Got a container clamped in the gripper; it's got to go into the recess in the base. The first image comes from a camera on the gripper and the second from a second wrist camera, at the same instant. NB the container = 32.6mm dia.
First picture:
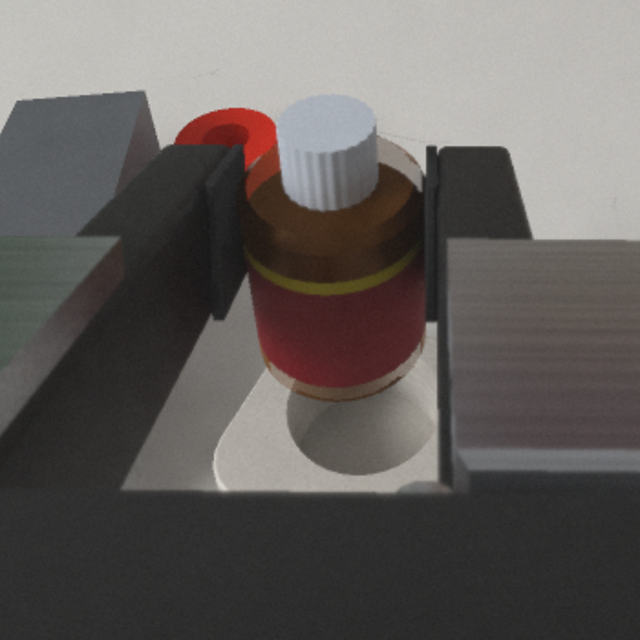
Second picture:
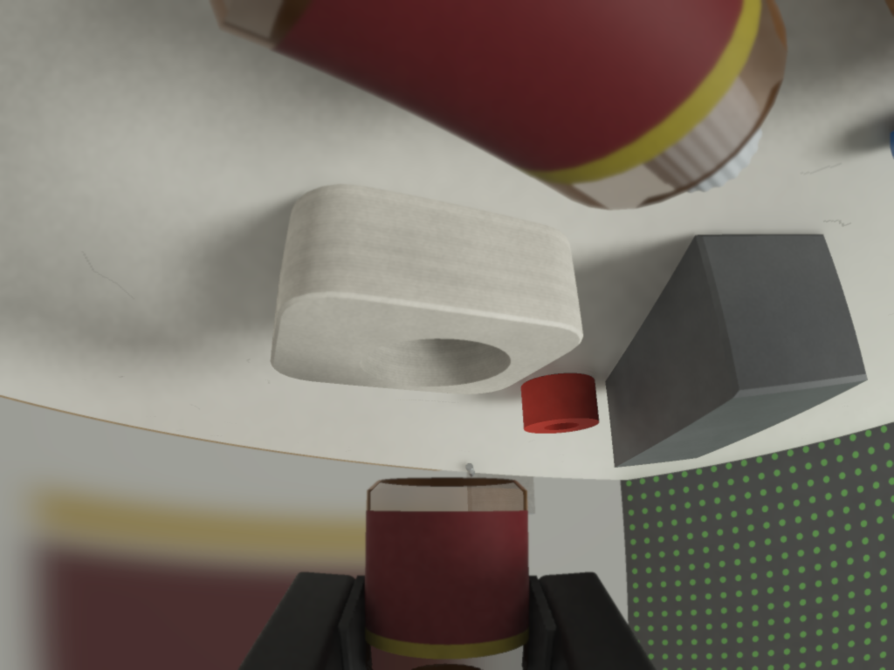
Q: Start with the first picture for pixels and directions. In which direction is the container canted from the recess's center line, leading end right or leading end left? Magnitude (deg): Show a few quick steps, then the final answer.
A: Leading end at (344, 337)
50 mm back along its center line: (327, 135)
If it were straight, that would be at (318, 138)
The difference has a component of 8.9 px right
At about 6.12 px/mm, that's 8.9 / 6.12 = 1.5 mm
Its back end leans asin(1.5 / 50) = 2° that way, so its leading end points left
Answer: 2° left
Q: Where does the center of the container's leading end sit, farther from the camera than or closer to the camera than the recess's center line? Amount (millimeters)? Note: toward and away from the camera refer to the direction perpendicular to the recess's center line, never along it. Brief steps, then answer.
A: The first picture: leading end at (344, 337), recess at (364, 402)
The second picture: leading end at (446, 482), recess at (435, 365)
Let g be the gap along the axis, d the offset away from the first picture's camera, and s the offset to the right in the first picture
s ≈ -2.5 mm
In the first picture it looks 12.6 mm out along the axis: 0.58 g + 0.82 d + 0.01 s = 12.6
In the second picture it looks 24.1 mm out along the axis: 0.95 g + 0.31 d + 0.06 s = 24.1
Solving: g = 26.7 mm, d = -3.5 mm
Answer: 3.5 mm closer
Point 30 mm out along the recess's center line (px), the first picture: (353, 310)
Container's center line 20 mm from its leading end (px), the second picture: (446, 578)
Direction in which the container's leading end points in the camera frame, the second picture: [0.00, -0.94, 0.35]
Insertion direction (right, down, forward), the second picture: [-0.03, -0.93, 0.37]
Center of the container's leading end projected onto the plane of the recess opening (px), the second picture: (443, 360)
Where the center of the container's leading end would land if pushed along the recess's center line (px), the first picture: (354, 417)
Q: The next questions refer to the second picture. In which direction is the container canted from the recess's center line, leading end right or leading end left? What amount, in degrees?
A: 2° right
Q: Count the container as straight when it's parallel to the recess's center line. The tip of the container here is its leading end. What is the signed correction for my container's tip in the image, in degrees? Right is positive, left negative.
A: -2°
